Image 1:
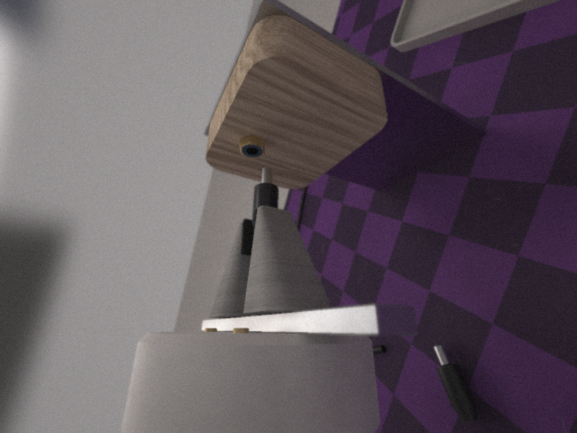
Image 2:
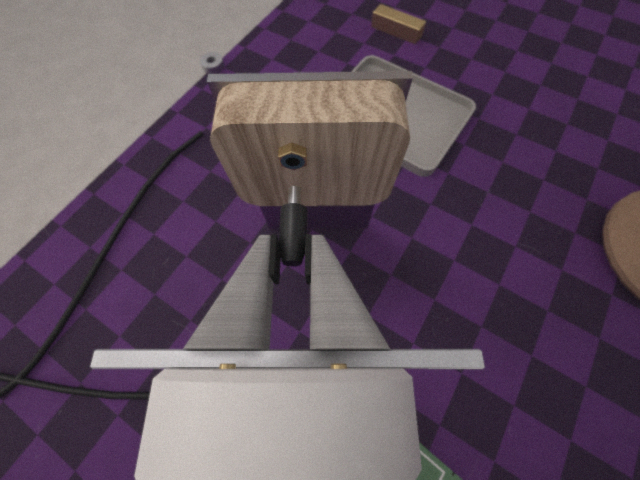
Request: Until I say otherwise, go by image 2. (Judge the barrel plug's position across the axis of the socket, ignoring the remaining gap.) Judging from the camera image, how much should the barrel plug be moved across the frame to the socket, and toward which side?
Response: 1.4 mm toward the left
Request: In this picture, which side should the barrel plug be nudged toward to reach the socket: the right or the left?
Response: It should be nudged toward the left.
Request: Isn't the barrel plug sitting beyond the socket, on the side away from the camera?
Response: Yes
